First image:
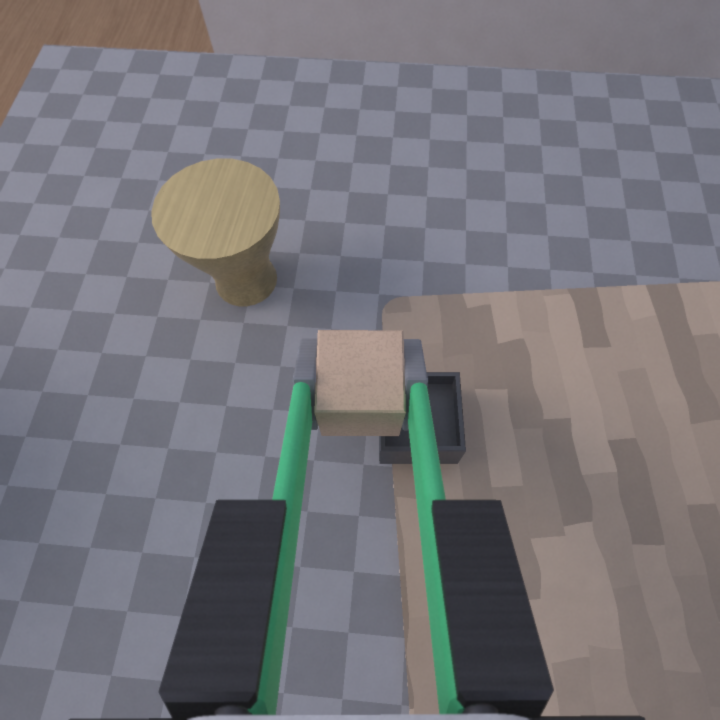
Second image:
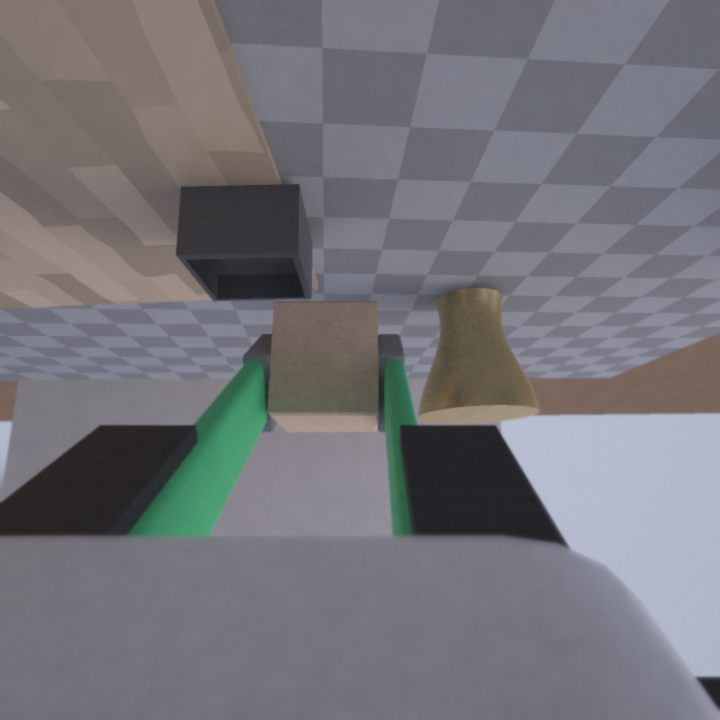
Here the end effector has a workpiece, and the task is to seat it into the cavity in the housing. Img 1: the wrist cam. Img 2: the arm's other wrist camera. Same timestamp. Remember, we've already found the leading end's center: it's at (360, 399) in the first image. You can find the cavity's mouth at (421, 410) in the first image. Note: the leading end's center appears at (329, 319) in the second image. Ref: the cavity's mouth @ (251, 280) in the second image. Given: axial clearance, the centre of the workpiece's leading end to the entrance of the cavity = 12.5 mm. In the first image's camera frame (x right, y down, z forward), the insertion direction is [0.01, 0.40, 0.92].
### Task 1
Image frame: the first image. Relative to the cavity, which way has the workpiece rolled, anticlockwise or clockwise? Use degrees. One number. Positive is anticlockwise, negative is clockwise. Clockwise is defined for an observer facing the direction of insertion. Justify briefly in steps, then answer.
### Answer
Across its leading end, its midline runs from (324, 399) to (396, 399)
Matched to the cavity, that would run from (324, 399) to (396, 399)
So it's rolled about 0°
Final answer: 0
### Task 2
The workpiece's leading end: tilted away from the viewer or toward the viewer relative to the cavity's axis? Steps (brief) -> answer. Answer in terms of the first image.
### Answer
Leading end at (360, 399)
20 mm back along its center line: (360, 380)
If it were straight, that would be at (359, 378)
The difference has a component of 2.1 px toward the viewer
At about 2.92 px/mm, that's 2.1 / 2.92 = 0.7 mm
Its back end leans asin(0.7 / 20) = 2° that way, so its leading end points away from the viewer
Final answer: Away
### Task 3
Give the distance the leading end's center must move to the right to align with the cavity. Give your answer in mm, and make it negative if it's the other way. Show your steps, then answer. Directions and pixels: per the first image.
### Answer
Leading end at (360, 399), cavity at (421, 410)
Gap along the axis ≈ 12.5 mm
Pushed straight in, it lands at (361, 411)
Its miss has a component of 59.5 px to the left
Scale that way ≈ 2.66 px/mm
Offset = 59.5 / 2.66 = 22.4 mm
Final answer: 22.4
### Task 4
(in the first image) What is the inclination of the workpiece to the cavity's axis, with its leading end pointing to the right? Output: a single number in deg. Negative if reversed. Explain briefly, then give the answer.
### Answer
Leading end at (360, 399)
20 mm back along its center line: (360, 380)
If it were straight, that would be at (359, 378)
The difference has a component of 1.8 px to the right
At about 3.15 px/mm, that's 1.8 / 3.15 = 0.6 mm
Its back end leans asin(0.6 / 20) = 2° that way, so its leading end points to the left
Final answer: -2
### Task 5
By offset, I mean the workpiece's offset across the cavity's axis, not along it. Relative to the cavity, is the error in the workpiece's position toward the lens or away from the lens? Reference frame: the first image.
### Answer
Toward the lens
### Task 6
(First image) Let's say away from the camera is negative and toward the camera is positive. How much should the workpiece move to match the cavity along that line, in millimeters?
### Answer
-2.8 mm
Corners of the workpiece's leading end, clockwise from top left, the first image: (325, 366), (395, 366), (396, 434), (323, 434)
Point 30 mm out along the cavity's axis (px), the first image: (429, 380)
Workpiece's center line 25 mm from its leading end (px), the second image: (327, 407)
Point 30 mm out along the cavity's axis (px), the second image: (247, 382)
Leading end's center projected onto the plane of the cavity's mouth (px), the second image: (329, 278)
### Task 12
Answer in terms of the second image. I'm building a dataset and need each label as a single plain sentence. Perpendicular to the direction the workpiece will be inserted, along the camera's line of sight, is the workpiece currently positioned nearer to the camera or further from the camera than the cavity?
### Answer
It is positioned nearer to the camera.
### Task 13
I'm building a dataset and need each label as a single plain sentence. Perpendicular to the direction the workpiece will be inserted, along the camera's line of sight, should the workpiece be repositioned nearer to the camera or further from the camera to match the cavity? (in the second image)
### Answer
It should be repositioned further from the camera.
